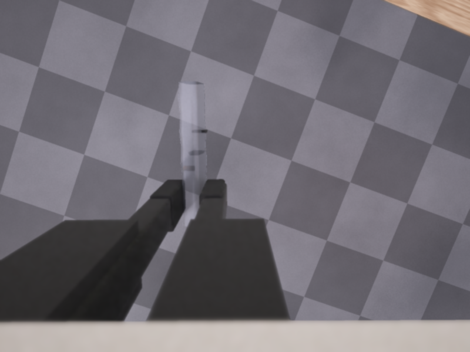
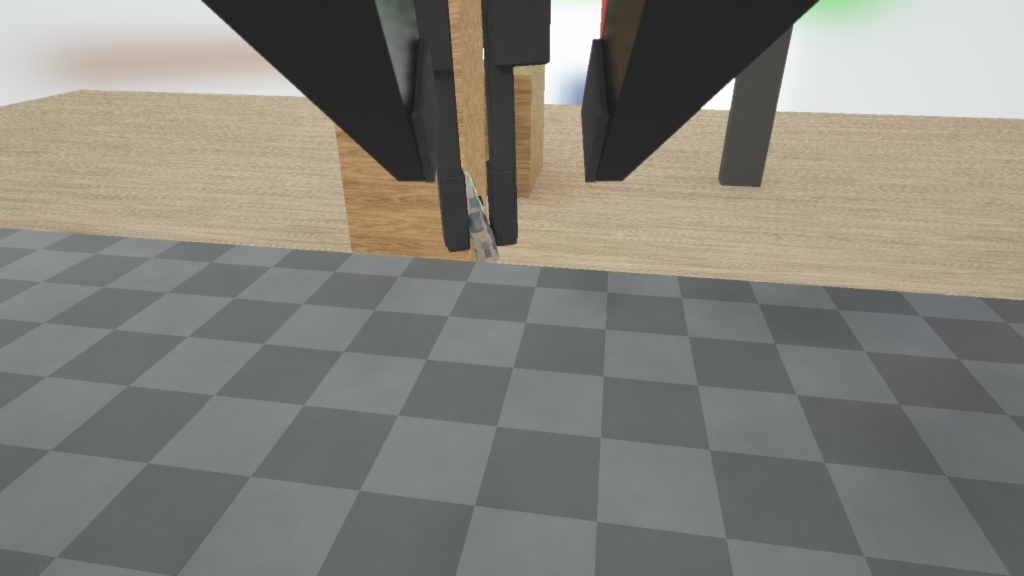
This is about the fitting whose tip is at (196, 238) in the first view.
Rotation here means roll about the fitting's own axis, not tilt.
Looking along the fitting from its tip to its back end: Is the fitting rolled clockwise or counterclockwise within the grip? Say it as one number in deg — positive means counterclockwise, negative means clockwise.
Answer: +10.3
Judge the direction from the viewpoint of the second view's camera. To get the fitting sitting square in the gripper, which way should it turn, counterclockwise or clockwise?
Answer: Clockwise
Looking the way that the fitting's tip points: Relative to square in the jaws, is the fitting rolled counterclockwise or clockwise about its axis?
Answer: Clockwise
